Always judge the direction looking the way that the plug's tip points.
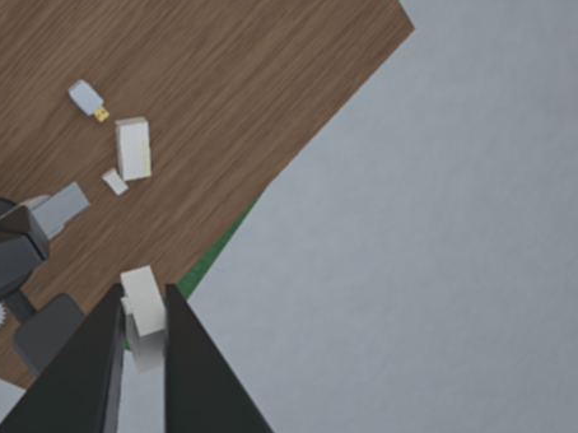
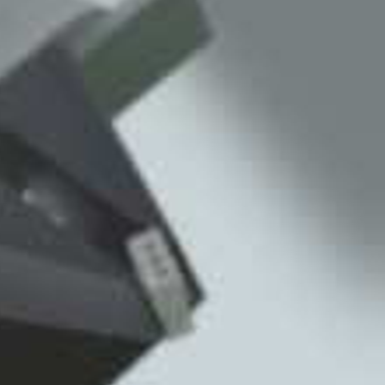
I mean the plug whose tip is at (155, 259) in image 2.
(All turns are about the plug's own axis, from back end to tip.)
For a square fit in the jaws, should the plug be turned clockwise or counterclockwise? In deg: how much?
clockwise, 20°
